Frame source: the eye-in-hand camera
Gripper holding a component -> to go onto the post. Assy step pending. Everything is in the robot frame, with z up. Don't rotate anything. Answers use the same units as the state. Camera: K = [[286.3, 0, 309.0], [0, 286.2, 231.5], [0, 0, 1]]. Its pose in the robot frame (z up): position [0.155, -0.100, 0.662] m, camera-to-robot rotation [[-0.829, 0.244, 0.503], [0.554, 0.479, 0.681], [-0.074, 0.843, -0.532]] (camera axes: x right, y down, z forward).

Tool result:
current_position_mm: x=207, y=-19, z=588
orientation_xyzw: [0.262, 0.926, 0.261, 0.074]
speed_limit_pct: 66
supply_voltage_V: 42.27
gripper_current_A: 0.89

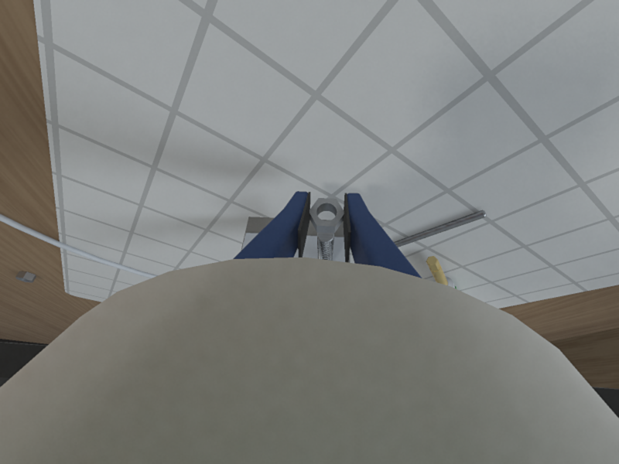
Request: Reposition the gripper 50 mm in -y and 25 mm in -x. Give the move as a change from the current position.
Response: x=-25, y=-50, z=0
